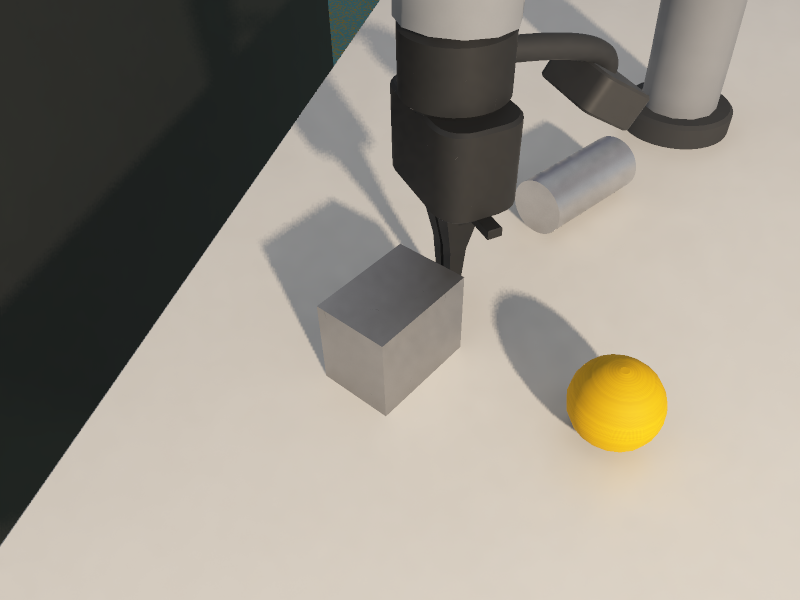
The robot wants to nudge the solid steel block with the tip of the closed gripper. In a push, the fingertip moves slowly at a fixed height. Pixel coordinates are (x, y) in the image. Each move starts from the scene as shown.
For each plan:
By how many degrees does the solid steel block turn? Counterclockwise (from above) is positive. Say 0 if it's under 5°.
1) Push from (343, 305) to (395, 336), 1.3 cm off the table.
-25
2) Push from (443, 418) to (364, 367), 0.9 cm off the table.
-49
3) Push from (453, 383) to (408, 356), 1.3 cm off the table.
0
